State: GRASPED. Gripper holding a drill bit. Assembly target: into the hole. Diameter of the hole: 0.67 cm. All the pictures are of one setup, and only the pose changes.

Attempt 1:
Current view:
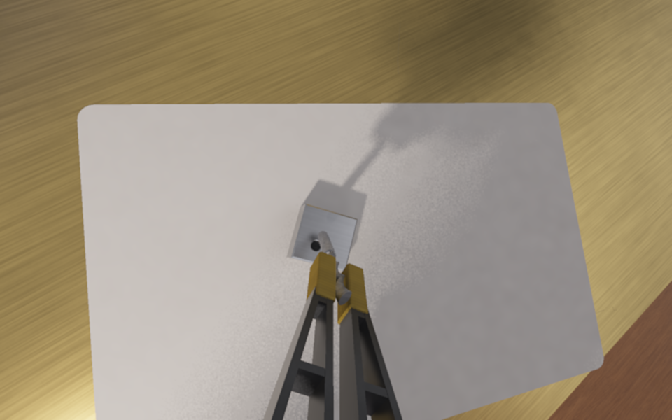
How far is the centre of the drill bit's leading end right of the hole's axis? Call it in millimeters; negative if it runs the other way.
1.2

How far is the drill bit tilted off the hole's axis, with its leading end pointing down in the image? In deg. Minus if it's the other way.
-18

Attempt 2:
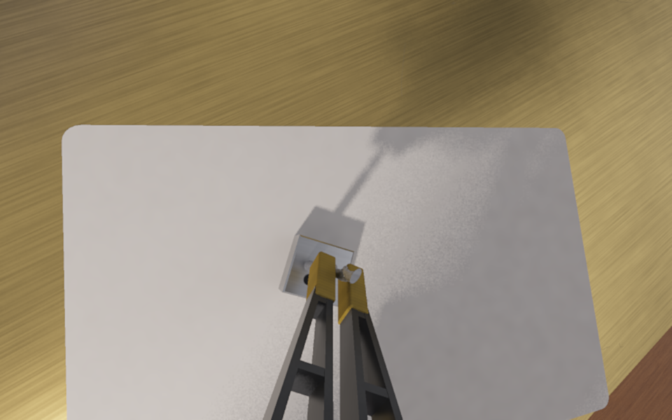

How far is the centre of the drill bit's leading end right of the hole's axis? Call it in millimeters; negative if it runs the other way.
-0.7

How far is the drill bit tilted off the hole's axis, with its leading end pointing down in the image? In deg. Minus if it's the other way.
0

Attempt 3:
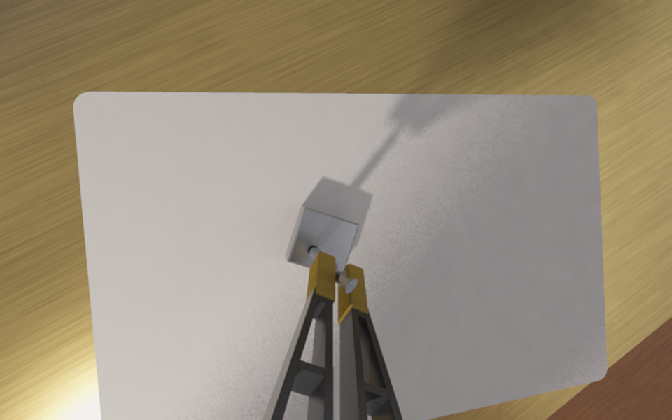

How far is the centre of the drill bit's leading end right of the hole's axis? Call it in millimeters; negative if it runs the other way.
-0.2

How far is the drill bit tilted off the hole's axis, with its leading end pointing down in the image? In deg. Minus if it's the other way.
0

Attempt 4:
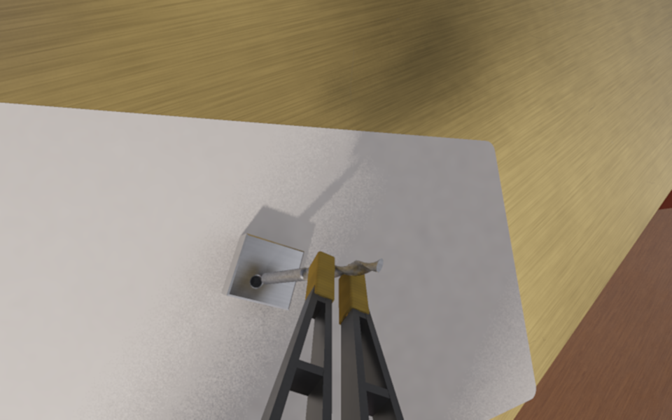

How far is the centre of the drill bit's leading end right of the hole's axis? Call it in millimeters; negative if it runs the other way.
3.8

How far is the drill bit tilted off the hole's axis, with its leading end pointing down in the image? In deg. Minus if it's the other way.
5

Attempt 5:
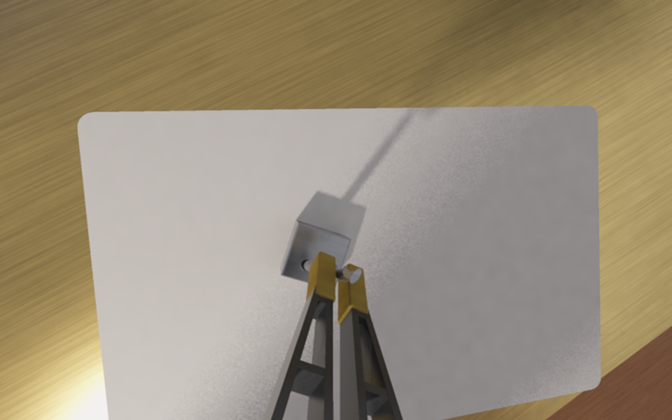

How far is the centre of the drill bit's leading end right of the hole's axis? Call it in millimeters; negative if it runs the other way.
0.2

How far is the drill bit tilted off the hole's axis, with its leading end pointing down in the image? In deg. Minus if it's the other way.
9

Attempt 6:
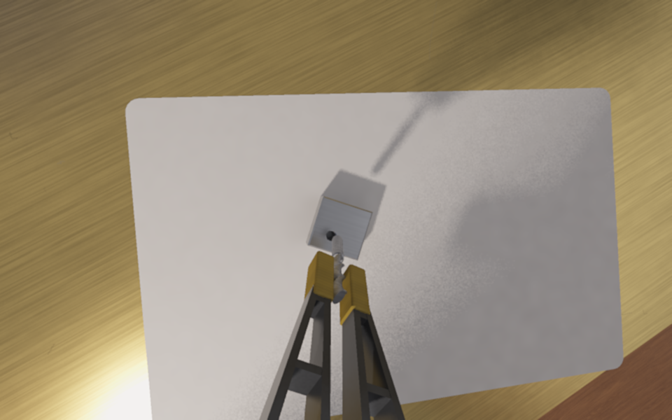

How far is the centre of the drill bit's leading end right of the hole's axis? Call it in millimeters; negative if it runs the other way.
0.3

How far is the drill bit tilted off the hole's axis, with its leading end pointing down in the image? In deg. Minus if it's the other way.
-8

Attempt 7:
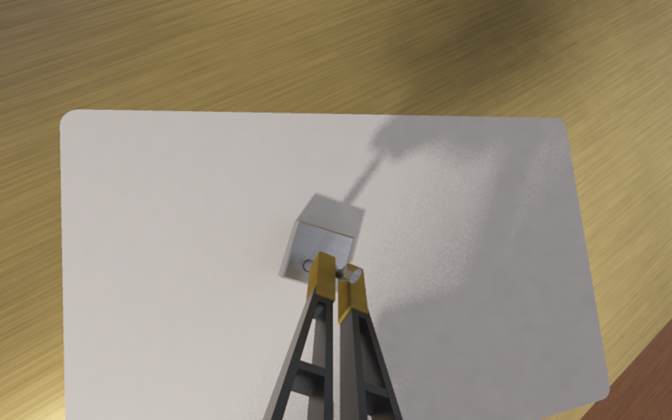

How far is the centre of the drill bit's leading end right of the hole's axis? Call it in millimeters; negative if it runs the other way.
0.0

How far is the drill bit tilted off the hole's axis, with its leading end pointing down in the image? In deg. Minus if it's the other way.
0

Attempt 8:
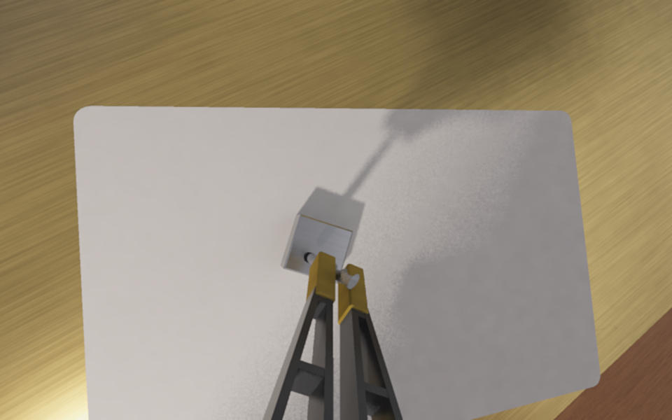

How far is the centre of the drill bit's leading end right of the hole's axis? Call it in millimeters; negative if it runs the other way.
0.1

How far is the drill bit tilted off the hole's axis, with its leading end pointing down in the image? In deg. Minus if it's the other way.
-1
